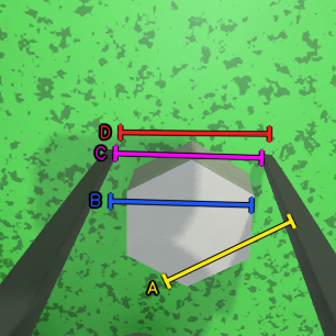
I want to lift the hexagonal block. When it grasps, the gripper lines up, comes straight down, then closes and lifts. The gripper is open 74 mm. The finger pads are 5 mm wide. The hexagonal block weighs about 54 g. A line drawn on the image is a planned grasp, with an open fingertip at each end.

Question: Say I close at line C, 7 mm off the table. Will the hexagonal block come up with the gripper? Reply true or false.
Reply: false
